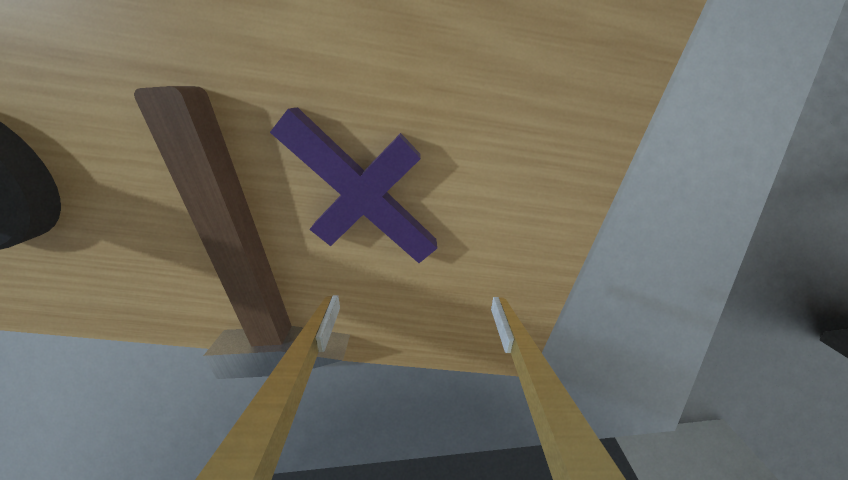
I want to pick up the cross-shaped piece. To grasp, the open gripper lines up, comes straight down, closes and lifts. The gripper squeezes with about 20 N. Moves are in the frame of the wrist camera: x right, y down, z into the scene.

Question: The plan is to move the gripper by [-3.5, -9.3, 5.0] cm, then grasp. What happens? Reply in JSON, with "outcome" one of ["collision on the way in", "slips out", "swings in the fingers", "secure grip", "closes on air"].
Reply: {"outcome": "collision on the way in"}
